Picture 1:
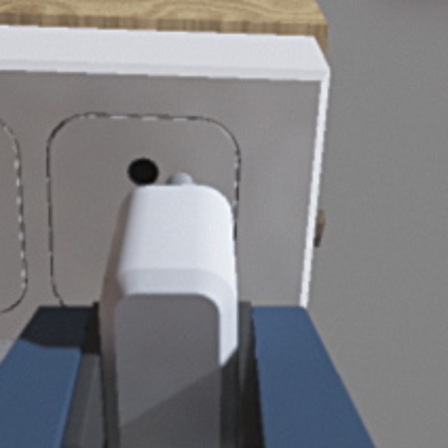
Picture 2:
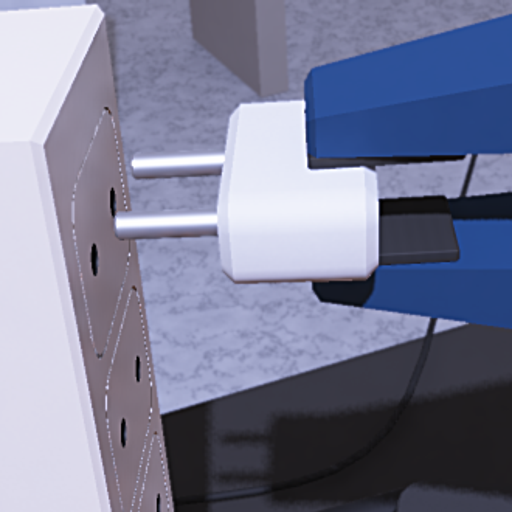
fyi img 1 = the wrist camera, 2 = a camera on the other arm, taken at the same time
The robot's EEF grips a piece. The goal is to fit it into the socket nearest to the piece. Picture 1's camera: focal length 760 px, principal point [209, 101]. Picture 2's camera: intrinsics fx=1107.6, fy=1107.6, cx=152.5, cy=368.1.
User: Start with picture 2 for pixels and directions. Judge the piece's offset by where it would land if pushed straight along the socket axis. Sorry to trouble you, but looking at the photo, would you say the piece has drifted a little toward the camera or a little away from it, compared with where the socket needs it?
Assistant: toward
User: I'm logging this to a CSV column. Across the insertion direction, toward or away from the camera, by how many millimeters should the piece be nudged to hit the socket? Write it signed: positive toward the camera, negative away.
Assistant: -3
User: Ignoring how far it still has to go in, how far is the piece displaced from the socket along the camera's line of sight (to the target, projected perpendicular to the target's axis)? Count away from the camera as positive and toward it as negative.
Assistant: -3 mm
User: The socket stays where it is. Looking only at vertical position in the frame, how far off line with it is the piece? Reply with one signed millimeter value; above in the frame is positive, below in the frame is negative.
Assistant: +5 mm
